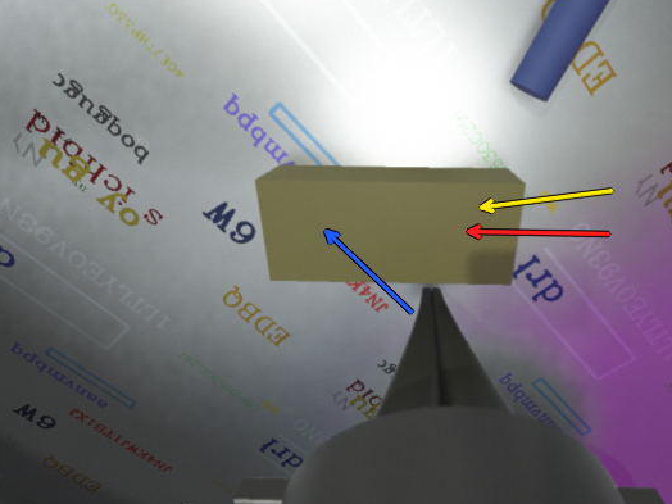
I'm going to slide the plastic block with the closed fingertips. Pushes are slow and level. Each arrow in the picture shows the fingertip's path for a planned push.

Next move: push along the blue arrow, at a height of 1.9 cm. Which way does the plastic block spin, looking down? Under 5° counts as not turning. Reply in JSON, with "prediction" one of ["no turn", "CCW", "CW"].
{"prediction": "CW"}
